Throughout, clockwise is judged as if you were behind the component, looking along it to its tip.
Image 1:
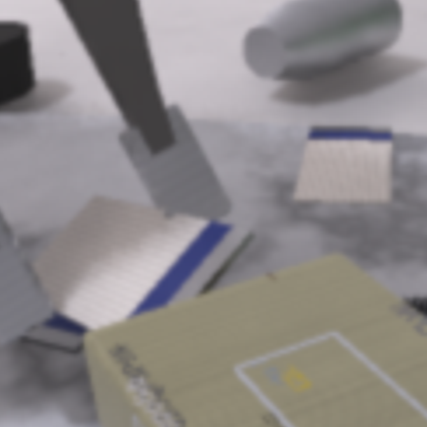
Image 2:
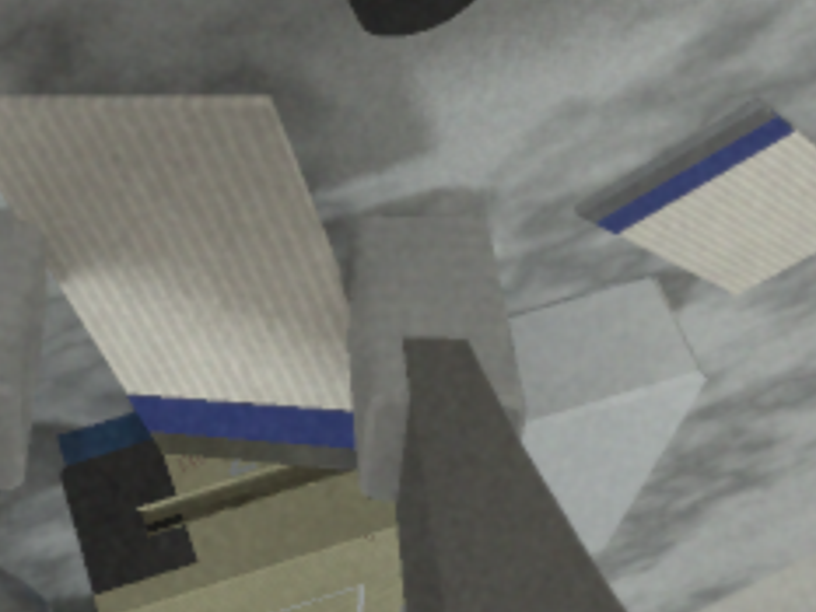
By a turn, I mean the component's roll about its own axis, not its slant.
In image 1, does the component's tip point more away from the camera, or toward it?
Toward
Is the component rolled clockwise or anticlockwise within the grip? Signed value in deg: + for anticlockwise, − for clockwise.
-13
